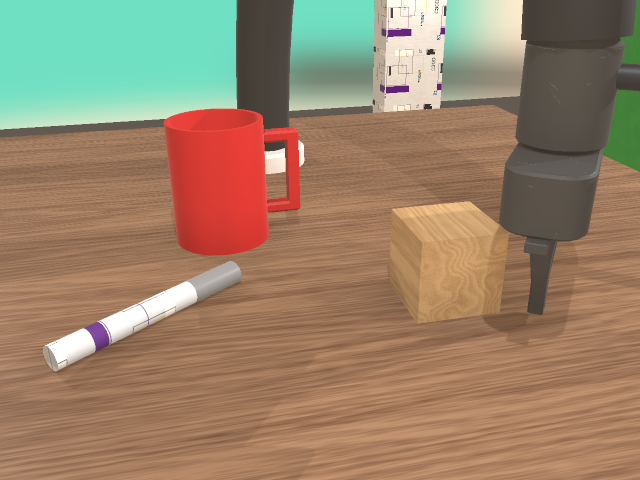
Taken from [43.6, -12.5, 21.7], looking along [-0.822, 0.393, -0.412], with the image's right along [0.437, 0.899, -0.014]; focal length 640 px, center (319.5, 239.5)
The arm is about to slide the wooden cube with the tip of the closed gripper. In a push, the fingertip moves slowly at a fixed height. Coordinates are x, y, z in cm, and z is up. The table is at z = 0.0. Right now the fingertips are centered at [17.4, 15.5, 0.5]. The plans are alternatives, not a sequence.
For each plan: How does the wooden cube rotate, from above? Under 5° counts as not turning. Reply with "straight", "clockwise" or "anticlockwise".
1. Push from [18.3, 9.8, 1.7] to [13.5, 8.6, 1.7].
clockwise
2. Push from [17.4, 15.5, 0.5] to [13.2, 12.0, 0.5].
clockwise
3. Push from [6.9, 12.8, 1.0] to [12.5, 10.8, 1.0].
anticlockwise
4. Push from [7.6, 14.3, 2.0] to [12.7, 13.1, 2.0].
clockwise
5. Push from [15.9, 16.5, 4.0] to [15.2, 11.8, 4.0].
clockwise
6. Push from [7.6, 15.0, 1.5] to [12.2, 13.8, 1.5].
clockwise
